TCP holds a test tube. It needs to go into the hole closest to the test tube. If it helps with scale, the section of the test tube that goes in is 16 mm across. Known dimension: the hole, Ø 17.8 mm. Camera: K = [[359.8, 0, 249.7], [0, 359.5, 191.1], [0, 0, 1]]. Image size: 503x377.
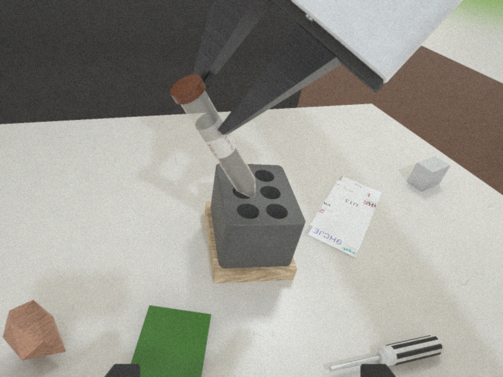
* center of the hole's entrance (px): (248, 211)
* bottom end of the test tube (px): (252, 195)
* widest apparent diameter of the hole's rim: 23 px
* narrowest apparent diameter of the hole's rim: 15 px
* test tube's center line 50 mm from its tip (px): (224, 149)
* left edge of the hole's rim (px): (236, 208)
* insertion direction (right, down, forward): [-0.17, 0.77, 0.61]
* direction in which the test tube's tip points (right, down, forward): [0.37, 0.61, 0.70]
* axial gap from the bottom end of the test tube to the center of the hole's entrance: 15.3 mm
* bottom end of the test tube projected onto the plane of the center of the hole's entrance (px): (249, 211)
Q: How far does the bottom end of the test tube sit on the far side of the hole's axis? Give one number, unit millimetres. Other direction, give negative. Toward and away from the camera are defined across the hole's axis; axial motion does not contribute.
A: 0.2
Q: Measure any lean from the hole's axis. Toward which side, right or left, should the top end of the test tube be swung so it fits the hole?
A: right
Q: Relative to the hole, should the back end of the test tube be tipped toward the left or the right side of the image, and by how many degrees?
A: Toward the right side, 29 degrees
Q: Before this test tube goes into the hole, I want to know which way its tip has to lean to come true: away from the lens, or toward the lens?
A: Toward the lens
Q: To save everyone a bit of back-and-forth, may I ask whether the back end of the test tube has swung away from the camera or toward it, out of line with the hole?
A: Toward
